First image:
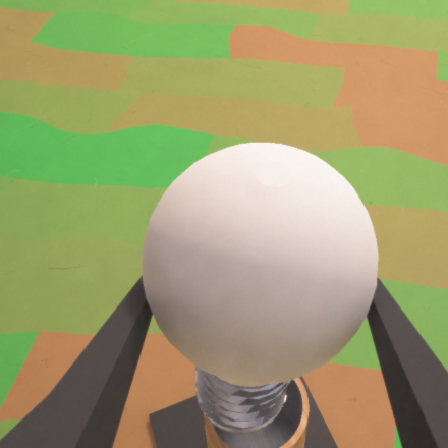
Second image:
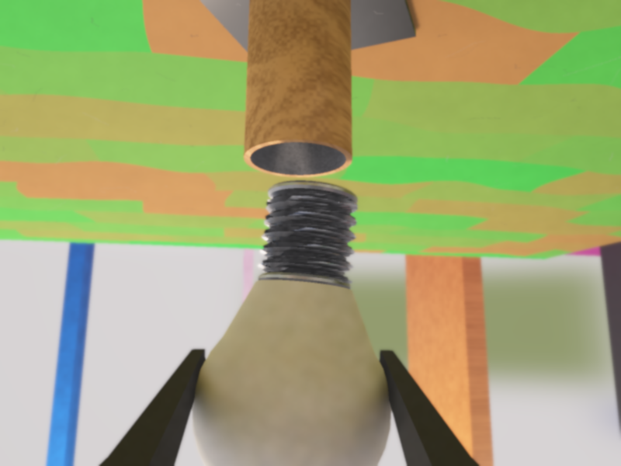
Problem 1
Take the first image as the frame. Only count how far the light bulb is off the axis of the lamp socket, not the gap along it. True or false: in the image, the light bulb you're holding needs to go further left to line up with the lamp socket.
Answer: False
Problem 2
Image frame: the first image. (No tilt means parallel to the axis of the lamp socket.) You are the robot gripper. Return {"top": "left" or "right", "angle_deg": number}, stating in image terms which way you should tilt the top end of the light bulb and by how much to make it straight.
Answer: {"top": "left", "angle_deg": 5}
